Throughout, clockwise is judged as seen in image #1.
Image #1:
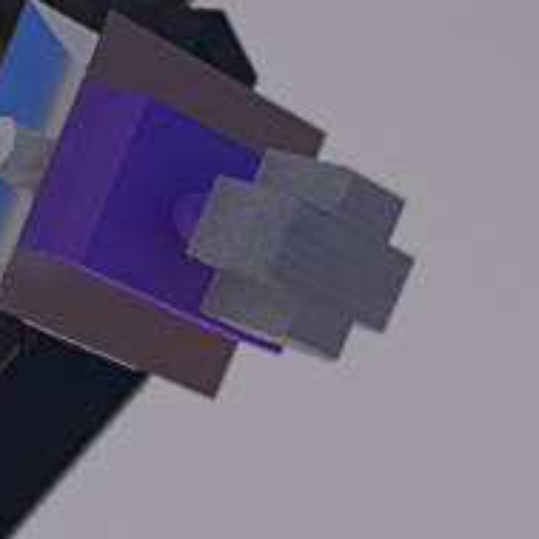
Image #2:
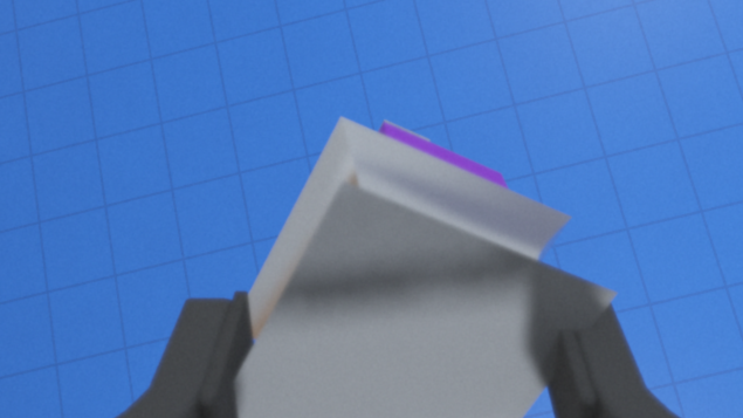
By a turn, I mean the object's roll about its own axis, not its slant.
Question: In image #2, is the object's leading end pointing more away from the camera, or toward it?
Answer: away
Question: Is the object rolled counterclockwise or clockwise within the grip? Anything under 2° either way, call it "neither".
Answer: counterclockwise
